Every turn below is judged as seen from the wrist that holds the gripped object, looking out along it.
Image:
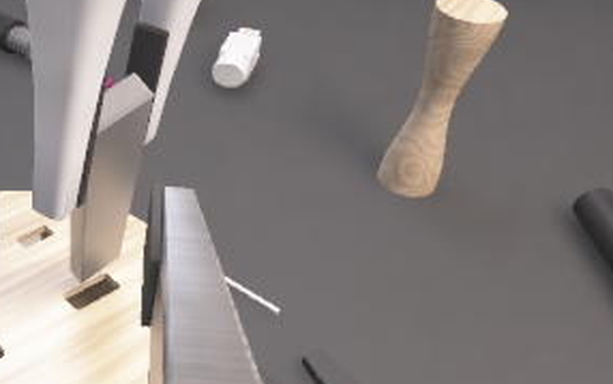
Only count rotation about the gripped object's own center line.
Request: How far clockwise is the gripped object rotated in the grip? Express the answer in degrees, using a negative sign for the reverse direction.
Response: +19
